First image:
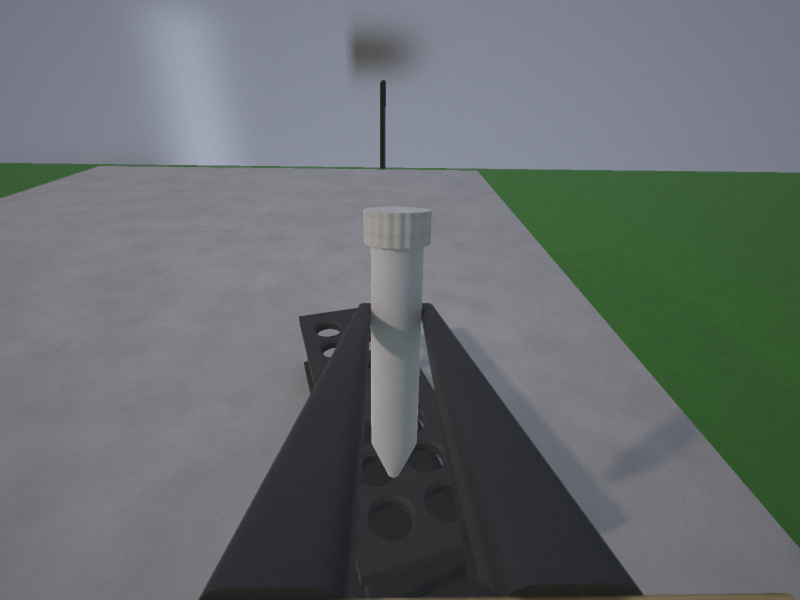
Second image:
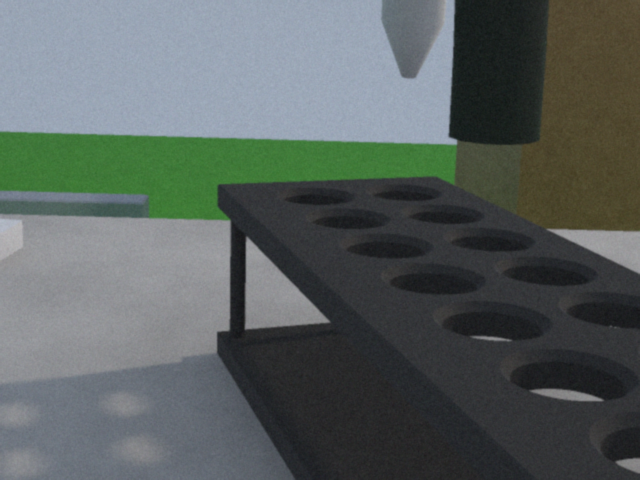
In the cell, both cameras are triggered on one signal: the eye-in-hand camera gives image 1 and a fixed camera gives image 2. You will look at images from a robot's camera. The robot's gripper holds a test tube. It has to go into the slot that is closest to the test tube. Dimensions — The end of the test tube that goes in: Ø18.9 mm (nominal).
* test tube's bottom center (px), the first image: (393, 473)
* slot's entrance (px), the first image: (392, 516)
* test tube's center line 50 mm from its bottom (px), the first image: (395, 367)
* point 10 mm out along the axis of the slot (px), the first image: (392, 503)
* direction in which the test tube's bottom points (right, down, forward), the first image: [-0.01, 0.95, 0.31]
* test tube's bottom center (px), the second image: (408, 76)
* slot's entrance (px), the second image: (404, 192)
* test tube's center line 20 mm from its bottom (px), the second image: (413, 10)
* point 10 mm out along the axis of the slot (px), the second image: (405, 160)
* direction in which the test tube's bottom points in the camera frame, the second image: [-0.03, 0.89, 0.45]
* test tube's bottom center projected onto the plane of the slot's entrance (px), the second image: (402, 189)
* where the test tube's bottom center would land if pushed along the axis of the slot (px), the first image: (392, 524)

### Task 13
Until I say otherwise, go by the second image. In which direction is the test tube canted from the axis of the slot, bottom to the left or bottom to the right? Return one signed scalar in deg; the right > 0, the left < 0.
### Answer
-1

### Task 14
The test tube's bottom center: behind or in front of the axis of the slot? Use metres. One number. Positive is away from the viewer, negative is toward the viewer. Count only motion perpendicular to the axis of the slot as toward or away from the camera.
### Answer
0.0036

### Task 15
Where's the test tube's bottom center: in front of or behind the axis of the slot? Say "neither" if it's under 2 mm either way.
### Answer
behind

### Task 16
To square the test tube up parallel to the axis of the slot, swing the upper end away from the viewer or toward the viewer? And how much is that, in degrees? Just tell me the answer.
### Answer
away, 11 degrees

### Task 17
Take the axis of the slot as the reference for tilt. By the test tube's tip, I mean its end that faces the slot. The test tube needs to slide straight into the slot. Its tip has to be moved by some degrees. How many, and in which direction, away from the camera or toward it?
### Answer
11 degrees, toward the camera.

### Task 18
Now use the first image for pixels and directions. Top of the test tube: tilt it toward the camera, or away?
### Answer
Toward
